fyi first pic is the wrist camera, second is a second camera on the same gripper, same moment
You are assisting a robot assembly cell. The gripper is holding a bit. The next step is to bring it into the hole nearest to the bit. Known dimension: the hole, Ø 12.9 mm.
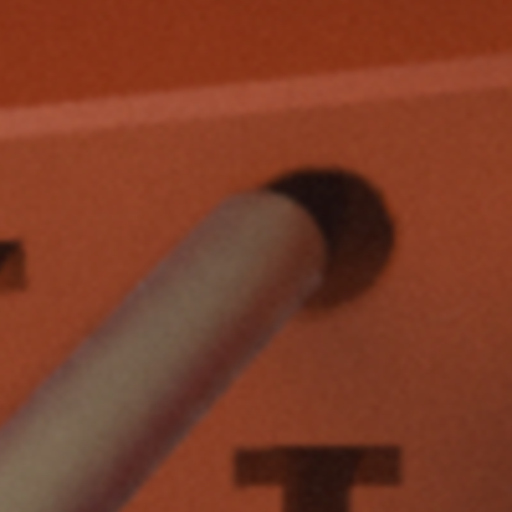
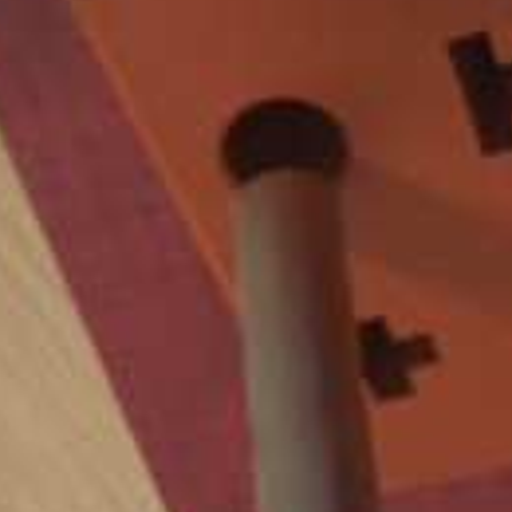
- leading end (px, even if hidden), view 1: (264,248)
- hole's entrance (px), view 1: (312,245)
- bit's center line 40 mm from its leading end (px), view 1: (49,481)
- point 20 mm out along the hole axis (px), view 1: (265,349)
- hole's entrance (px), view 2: (285,153)
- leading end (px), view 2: (285,198)
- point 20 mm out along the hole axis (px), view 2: (283,281)
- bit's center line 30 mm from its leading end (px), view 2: (311,438)
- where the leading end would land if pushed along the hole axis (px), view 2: (285,181)
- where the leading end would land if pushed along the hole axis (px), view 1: (271,234)
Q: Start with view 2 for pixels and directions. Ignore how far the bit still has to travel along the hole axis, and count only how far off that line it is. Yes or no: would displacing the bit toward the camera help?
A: Yes
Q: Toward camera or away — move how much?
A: 3.6 mm toward the camera.
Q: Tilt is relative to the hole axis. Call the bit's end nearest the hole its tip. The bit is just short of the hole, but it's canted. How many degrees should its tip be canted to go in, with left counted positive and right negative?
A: -6°
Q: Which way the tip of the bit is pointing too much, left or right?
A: It points too much to the left.
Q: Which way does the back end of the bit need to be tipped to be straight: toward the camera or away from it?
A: The back end needs to be tipped toward the camera.
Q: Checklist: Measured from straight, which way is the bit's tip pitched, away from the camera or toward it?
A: The tip is pitched 11° toward the camera.
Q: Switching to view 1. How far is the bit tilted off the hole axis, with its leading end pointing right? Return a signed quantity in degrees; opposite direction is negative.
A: 10
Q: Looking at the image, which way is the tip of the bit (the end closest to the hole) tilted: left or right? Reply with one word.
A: right
